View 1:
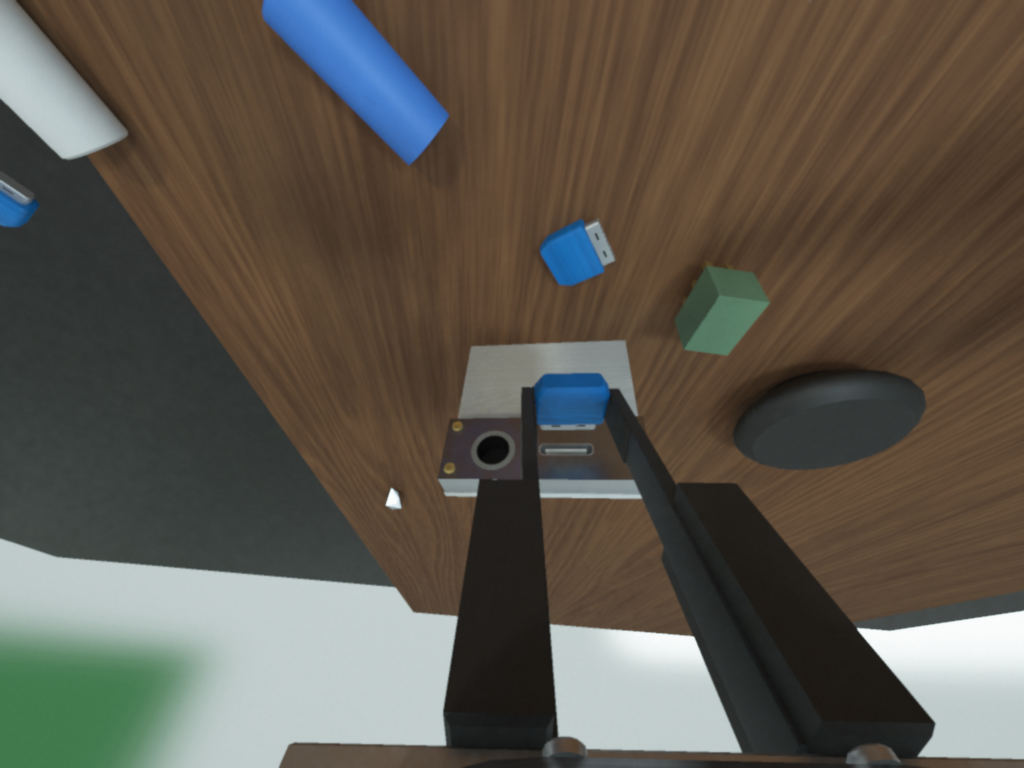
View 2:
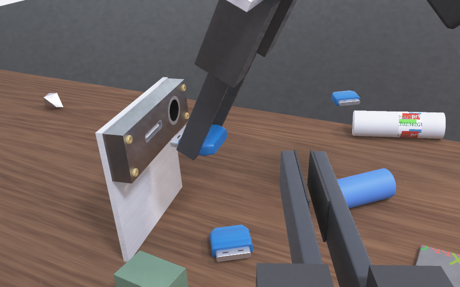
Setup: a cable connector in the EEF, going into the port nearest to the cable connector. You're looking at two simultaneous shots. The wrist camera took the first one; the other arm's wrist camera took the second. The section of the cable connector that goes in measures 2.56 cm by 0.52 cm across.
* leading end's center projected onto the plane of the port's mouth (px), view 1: [567, 446]
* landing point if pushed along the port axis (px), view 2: [153, 133]
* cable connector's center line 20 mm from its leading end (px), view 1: [570, 399]
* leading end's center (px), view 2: [178, 135]

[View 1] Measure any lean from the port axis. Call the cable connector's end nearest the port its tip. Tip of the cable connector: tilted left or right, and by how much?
Left by 4°

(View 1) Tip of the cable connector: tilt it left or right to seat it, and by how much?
Right by 4°
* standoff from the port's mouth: 19.6 mm
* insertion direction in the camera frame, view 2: [-0.96, -0.08, 0.28]
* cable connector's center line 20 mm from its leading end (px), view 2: [204, 139]

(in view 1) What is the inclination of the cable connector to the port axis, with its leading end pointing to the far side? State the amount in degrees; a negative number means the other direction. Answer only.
-1
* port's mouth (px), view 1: [565, 449]
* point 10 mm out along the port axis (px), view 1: [565, 439]
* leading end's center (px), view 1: [567, 425]
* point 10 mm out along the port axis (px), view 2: [166, 131]

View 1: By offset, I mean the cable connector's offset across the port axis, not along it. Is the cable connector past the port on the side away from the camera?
Yes
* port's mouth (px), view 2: [153, 130]

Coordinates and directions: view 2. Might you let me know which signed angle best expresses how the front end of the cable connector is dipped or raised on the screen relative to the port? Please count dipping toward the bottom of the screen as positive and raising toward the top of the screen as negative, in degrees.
-3°

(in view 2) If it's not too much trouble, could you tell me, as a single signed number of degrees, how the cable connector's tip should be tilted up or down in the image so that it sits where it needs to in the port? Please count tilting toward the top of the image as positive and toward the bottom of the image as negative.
-3°

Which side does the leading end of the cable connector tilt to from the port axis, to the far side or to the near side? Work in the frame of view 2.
far side

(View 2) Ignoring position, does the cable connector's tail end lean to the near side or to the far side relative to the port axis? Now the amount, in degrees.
3° to the near side

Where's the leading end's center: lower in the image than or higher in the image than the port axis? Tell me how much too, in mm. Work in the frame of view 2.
1.8 mm lower

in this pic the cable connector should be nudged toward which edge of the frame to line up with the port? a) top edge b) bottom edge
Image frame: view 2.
a
